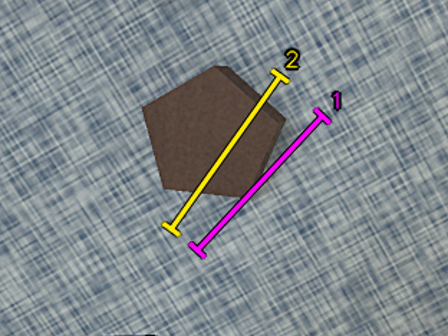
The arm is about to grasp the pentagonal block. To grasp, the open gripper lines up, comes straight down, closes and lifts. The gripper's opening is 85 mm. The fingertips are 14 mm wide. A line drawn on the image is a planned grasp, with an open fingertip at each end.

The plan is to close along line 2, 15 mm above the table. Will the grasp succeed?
Yes
